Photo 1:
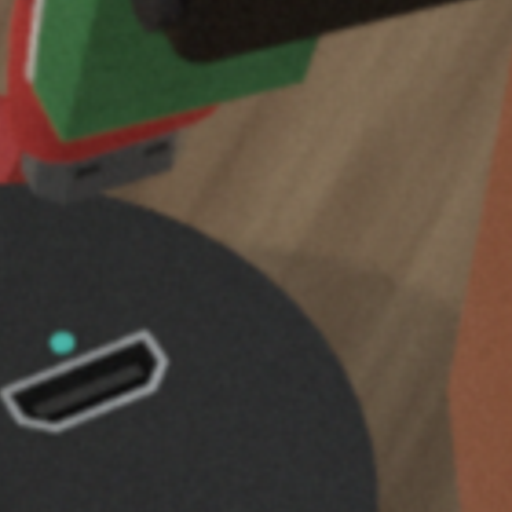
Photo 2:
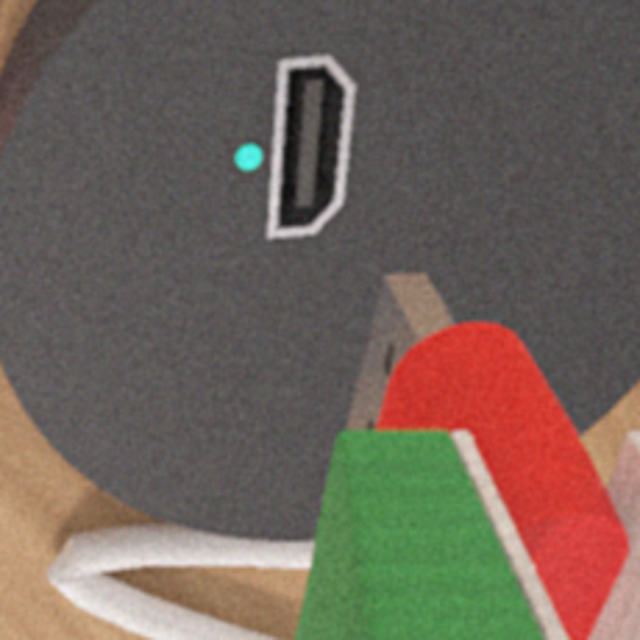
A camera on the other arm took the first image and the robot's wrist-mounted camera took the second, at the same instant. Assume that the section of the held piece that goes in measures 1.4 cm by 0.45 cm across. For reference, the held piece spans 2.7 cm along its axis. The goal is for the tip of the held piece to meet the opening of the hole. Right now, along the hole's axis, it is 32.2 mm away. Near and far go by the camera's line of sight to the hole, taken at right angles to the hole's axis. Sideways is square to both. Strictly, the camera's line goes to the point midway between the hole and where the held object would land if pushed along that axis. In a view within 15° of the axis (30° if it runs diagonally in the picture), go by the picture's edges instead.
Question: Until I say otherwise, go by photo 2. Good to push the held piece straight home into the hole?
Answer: Not yet. Tilt the held piece's back end 3 degrees left and 4 degrees closer to the camera, pivoting on its tip. Roll it 6 degrees counterclockwise, as seen from its back end. Then guide it straight in.

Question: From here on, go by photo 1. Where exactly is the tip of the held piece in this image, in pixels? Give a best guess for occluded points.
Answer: [108, 168]

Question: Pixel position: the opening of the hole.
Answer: [89, 385]

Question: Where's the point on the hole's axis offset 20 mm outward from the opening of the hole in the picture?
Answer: [100, 255]

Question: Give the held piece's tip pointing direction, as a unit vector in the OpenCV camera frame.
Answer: [0.01, 0.56, 0.83]

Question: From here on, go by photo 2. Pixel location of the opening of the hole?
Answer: [310, 149]

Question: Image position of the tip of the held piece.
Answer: [392, 360]

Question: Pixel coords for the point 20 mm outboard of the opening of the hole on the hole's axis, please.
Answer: [356, 270]

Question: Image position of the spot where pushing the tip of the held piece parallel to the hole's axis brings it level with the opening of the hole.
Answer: [312, 149]

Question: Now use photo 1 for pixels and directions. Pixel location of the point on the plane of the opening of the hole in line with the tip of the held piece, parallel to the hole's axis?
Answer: [90, 386]
